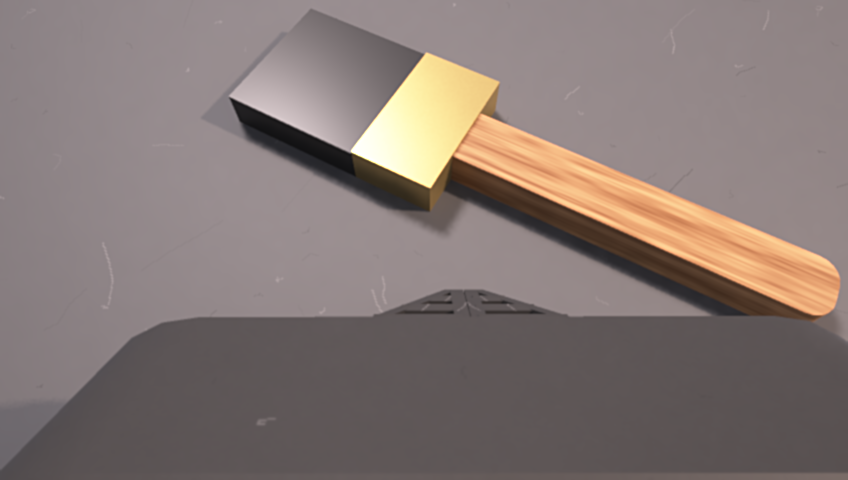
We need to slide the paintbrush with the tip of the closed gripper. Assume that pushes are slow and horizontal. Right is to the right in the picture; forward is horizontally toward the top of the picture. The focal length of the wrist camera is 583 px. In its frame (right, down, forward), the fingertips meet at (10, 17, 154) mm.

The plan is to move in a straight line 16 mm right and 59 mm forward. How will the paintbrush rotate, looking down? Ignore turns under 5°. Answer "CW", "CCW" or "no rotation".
CCW

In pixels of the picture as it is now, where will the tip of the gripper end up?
(507, 127)

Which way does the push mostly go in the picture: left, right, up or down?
up
